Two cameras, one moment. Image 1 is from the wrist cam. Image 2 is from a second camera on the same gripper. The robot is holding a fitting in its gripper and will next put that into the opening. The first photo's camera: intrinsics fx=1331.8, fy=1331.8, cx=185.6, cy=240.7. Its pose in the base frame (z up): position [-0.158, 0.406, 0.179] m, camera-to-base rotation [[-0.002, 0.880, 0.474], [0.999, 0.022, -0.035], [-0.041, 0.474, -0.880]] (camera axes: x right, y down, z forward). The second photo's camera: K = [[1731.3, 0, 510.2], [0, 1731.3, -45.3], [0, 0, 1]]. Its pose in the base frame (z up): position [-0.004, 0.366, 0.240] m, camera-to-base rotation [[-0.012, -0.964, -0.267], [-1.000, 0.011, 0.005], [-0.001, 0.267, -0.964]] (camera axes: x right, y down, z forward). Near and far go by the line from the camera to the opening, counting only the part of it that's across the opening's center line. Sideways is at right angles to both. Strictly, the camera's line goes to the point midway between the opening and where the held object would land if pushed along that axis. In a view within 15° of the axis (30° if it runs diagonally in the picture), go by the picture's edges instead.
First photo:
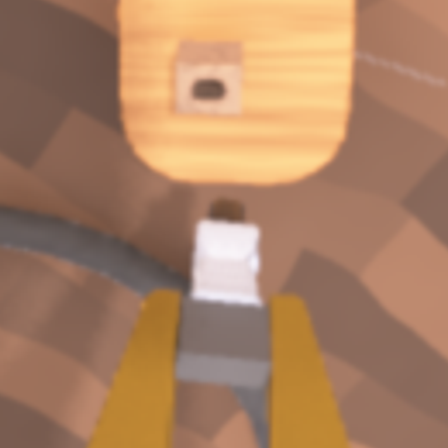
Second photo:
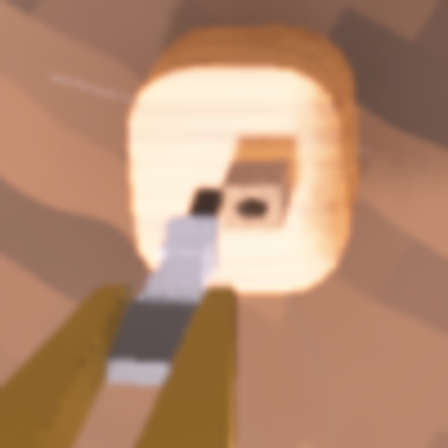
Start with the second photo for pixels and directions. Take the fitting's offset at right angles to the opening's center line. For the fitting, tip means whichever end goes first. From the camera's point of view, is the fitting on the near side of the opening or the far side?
The near side.
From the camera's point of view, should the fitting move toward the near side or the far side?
Toward the far side.
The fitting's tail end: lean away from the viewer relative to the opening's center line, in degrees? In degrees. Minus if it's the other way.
+5
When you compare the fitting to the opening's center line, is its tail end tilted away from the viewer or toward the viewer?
away
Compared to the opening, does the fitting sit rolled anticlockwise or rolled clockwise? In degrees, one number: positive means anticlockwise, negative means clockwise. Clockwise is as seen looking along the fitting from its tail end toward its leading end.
-5
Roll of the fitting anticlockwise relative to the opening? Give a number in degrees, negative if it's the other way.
-5
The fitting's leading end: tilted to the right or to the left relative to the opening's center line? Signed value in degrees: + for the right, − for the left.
-2
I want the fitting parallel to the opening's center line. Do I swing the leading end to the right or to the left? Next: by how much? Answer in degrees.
right, 2 degrees
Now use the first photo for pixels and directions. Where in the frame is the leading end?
(226, 208)
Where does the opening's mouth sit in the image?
(208, 91)
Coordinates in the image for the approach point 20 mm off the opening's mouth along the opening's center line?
(203, 160)
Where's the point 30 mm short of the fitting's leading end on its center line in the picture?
(223, 327)
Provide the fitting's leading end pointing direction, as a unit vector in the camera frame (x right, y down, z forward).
[0.04, -0.40, 0.92]
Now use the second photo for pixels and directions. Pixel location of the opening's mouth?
(251, 208)
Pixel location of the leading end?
(209, 194)
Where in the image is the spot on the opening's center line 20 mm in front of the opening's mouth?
(227, 275)
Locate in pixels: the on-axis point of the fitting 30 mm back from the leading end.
(163, 328)
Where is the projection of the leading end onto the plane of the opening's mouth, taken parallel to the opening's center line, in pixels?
(228, 149)
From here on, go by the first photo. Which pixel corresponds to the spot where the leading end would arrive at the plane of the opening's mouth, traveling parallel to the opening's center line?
(228, 154)
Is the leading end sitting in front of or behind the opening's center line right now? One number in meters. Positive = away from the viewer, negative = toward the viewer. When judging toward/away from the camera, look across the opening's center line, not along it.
+0.008
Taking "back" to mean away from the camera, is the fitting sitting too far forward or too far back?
too far back
